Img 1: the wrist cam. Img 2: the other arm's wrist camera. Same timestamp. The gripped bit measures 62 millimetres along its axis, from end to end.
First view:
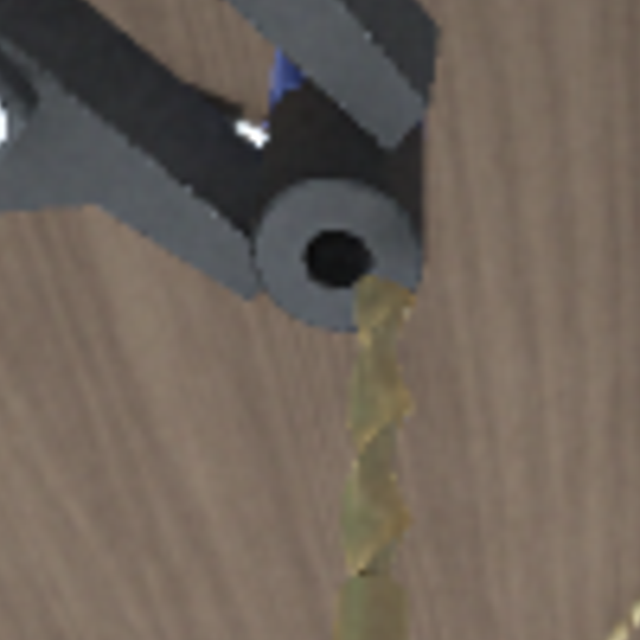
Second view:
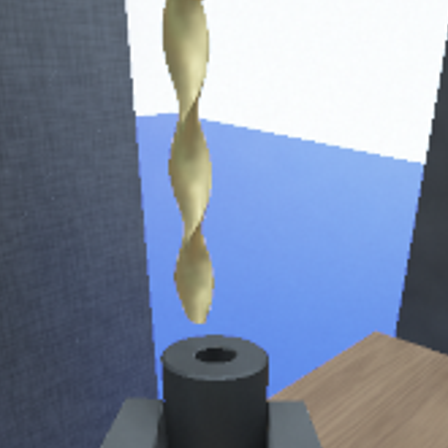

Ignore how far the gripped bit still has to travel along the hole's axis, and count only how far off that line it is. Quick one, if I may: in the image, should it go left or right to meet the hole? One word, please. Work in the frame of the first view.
left
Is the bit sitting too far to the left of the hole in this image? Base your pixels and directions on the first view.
No
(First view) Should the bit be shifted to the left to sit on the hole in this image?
Yes
